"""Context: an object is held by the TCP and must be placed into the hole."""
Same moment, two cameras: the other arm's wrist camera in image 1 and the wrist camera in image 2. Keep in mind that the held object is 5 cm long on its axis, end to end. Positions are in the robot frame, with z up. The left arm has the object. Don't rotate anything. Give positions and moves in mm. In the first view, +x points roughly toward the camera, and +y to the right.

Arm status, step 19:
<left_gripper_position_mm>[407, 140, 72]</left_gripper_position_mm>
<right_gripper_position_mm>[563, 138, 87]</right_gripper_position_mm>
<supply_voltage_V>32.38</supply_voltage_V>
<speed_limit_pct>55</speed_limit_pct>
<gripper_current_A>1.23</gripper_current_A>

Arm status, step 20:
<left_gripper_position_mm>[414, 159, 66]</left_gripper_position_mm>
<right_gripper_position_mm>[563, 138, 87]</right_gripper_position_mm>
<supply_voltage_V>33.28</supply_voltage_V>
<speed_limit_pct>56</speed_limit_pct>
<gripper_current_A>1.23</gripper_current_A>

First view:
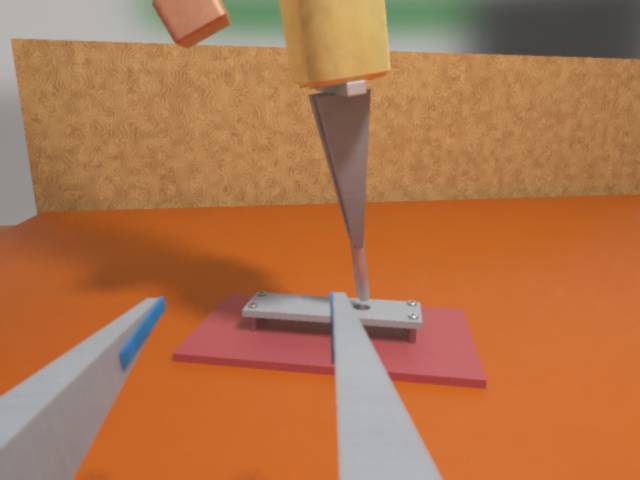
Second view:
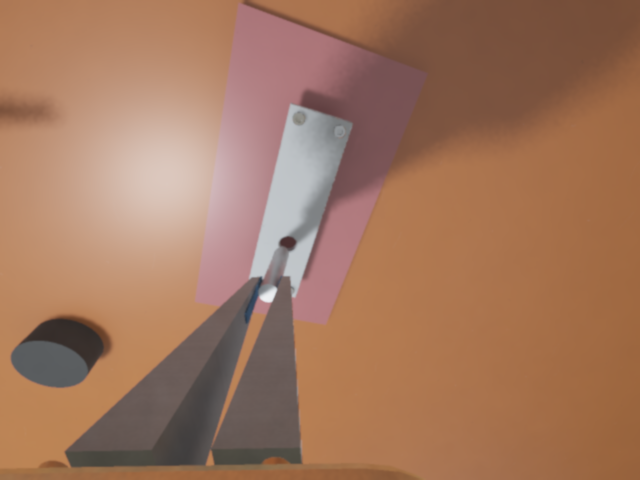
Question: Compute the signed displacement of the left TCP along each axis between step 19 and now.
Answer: [7, 19, -6]
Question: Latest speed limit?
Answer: 56%
